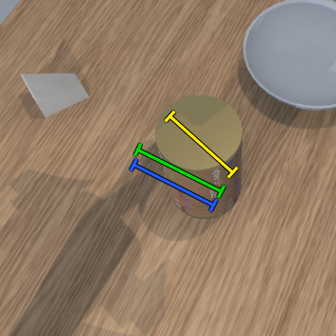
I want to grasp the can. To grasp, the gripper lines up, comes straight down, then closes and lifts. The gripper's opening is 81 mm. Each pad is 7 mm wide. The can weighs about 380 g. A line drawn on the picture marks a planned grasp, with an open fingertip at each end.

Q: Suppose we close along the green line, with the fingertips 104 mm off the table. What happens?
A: It slips out as the fingers close.
